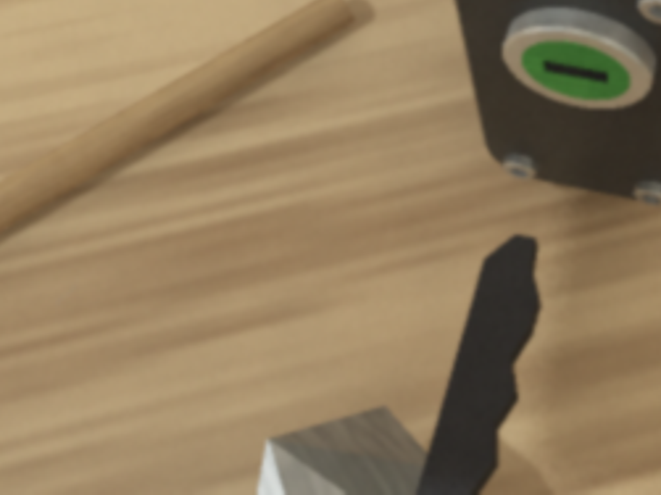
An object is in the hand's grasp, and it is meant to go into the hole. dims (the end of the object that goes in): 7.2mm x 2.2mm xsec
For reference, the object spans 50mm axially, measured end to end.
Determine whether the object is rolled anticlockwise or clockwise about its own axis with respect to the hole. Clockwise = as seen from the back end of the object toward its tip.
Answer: anticlockwise
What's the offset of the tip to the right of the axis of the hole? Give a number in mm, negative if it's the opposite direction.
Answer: -0.4
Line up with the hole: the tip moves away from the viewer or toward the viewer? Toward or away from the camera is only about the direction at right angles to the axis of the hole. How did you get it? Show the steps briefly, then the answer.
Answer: Tip at [527, 239], hole at [575, 71]
Gap along the axis ≈ 21.5 mm
Pushed straight in, it lands at [575, 59]
Its miss has a component of 11.1 px toward the viewer
Scale that way ≈ 4.15 px/mm
Offset = 11.1 / 4.15 = 2.7 mm
So: away
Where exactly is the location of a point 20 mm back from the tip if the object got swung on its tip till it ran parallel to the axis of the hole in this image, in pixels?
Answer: [471, 448]
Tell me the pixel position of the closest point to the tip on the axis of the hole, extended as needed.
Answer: [528, 249]
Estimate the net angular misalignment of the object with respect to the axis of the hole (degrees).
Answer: 0°
